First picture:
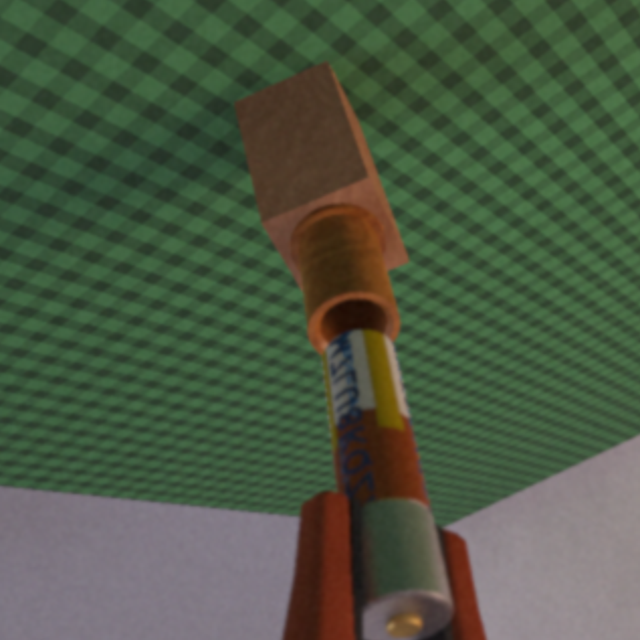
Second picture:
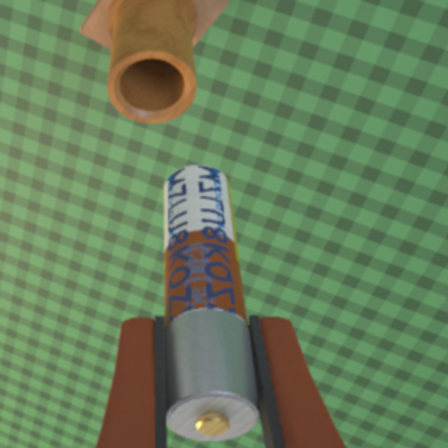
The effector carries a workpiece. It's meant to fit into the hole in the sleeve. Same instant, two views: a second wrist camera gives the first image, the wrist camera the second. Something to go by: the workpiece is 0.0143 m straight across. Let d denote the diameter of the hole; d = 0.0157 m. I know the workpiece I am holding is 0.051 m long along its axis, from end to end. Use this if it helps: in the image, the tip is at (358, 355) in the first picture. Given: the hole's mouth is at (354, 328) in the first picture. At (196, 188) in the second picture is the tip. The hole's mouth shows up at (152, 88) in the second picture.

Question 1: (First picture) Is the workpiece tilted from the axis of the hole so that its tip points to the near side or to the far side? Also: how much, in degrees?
near side, 2°
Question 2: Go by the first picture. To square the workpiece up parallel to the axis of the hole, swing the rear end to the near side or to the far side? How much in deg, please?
near side, 2°
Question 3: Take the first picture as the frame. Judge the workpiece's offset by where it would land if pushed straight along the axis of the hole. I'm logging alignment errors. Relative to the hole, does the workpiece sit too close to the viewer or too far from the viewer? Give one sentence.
It sits too close to the viewer.
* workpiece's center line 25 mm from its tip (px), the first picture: (377, 466)
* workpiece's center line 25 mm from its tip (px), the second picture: (203, 282)
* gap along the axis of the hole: 23 mm
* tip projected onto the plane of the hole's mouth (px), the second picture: (191, 122)
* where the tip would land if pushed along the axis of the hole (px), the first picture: (344, 281)
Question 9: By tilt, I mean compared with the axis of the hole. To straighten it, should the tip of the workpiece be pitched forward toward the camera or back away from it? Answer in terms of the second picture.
The tip should be pitched forward toward the camera.
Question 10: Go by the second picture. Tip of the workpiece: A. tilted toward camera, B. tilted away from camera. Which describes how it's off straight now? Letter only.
B
